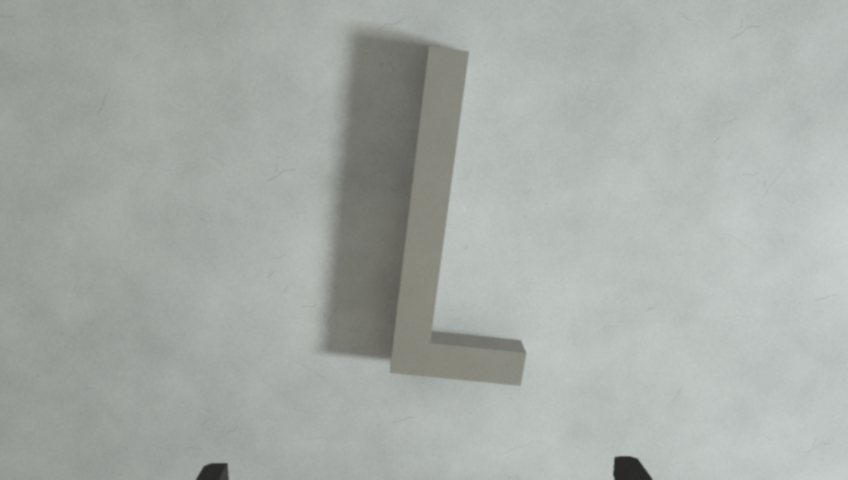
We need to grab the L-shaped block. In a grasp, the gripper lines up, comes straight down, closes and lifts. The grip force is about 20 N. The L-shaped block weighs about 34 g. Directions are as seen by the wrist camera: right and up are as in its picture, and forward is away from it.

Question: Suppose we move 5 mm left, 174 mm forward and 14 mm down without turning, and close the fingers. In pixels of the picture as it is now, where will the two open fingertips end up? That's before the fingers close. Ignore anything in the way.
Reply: (326, 374) and (495, 371)

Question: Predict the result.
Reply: A finger hits the L-shaped block on the way in.
